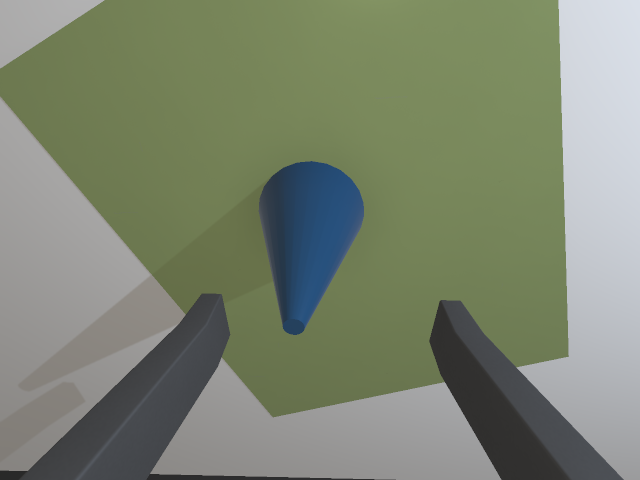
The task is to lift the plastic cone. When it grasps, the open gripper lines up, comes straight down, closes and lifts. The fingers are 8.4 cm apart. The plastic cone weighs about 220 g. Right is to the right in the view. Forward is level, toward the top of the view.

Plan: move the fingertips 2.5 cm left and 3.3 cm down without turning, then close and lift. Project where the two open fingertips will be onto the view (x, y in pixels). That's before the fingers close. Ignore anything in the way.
(197, 266) and (363, 270)

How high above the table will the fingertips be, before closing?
9.5 cm

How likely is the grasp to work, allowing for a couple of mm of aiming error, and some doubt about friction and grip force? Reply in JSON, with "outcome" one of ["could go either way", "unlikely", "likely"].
{"outcome": "could go either way"}
